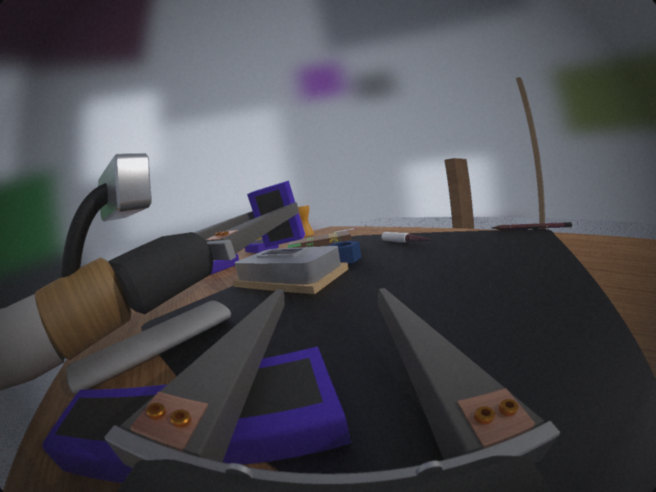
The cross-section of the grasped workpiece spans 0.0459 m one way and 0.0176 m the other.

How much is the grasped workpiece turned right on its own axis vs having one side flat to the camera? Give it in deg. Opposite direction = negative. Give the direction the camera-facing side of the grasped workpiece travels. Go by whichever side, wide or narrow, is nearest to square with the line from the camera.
-19.8
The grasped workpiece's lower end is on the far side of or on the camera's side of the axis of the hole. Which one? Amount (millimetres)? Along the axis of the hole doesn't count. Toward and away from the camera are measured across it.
Can't tell exactly from this view: probably between 0.0 mm and 26.0 mm to the far side. A closer look or another angle would help.
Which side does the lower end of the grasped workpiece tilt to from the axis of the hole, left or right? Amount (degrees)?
right, 7.4°
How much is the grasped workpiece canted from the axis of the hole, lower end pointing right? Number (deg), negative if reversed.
7.4
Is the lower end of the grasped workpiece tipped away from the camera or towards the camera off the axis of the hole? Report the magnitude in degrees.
away, 8.4°
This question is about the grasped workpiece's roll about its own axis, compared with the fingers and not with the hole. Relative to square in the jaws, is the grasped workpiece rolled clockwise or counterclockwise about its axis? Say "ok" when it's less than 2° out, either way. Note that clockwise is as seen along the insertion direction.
counterclockwise
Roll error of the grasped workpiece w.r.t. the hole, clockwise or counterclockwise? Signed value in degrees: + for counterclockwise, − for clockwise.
23.2
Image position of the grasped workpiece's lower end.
(285, 240)
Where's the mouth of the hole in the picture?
(281, 251)
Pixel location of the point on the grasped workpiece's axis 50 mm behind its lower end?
(271, 198)
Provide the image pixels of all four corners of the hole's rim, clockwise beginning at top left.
(260, 254), (271, 250), (303, 248), (292, 253)
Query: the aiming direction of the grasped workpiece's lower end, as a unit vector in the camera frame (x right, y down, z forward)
[0.26, 0.90, 0.35]
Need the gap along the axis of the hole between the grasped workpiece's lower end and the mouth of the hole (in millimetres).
10.3 mm
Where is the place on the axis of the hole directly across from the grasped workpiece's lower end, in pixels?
(279, 242)
